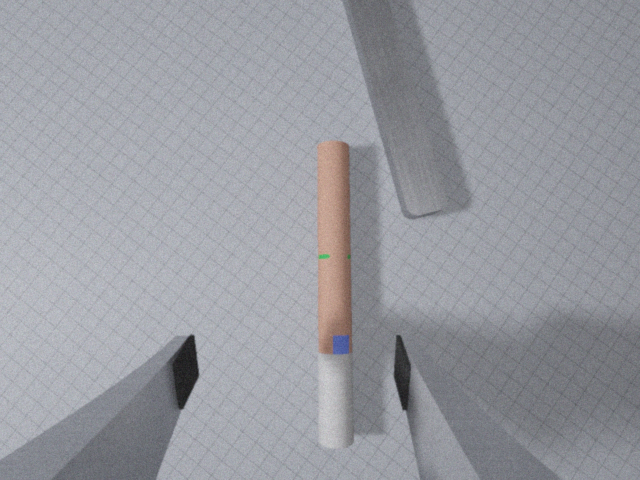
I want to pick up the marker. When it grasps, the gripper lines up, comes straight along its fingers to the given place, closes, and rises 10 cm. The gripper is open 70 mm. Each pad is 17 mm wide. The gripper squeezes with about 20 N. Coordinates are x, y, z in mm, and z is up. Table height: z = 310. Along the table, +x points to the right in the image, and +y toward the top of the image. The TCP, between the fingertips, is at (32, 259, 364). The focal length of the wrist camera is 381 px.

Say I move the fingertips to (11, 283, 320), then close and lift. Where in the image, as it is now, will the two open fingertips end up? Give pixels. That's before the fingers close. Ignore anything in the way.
(185, 285) and (332, 286)

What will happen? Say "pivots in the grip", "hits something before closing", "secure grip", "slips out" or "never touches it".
hits something before closing

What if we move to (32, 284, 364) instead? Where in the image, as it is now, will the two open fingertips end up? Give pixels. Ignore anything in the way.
(198, 285) and (391, 285)

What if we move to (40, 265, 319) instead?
(245, 324) and (393, 325)

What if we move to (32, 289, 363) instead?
(200, 270) and (392, 270)

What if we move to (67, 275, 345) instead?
(298, 306) and (471, 307)
